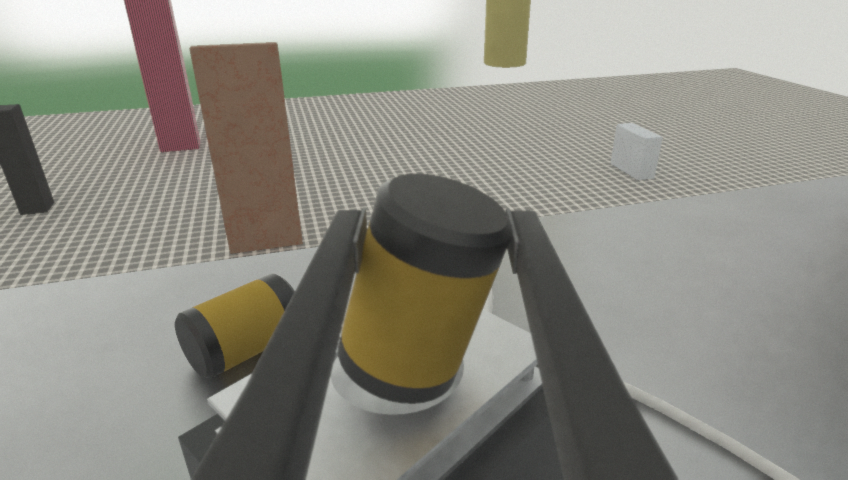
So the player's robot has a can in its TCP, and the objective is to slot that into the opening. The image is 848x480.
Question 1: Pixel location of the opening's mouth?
[397, 364]
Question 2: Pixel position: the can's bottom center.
[395, 363]
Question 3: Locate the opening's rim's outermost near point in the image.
[399, 414]
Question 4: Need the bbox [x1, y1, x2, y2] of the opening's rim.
[329, 324, 463, 414]
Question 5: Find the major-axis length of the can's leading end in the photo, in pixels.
105 px
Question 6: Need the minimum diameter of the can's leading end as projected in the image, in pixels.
70 px
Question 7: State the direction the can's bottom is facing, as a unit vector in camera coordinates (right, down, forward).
[-0.27, 0.84, 0.46]
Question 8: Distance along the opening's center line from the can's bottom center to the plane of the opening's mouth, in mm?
5.1 mm
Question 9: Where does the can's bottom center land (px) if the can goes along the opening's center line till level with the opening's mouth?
[396, 378]
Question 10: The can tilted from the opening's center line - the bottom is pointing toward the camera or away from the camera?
away
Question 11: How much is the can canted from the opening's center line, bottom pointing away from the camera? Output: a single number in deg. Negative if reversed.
2
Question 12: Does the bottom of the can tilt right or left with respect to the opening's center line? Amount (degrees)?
left, 16°
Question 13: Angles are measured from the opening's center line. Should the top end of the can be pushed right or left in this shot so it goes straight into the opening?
Left.
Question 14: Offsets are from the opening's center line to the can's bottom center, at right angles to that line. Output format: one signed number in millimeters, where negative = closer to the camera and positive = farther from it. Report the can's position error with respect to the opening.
-5.4
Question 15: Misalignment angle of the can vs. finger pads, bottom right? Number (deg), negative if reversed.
-16
